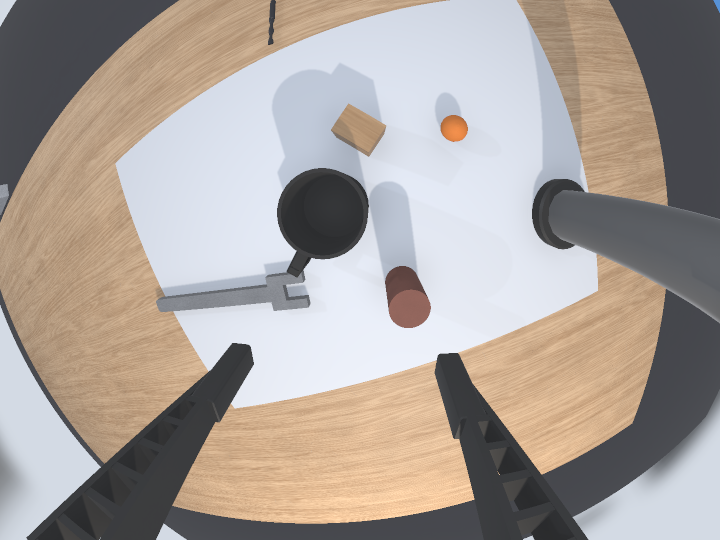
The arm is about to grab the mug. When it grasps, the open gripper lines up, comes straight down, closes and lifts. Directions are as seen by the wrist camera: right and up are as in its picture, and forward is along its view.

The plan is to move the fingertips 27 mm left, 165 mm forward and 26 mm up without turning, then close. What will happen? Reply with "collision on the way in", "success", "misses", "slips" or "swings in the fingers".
misses

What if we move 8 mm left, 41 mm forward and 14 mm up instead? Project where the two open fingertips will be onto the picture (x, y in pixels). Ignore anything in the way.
[264, 310] and [404, 316]

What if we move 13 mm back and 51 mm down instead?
[256, 464] and [432, 475]

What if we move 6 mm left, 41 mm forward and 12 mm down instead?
[269, 354] and [406, 361]

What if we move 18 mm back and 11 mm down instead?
[239, 394] and [445, 406]

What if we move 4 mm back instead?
[249, 357] and [438, 366]

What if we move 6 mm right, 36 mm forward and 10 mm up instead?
[285, 319] and [430, 324]

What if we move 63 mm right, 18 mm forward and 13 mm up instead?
[393, 320] and [537, 319]

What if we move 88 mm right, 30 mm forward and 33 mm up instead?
[437, 278] and [558, 281]
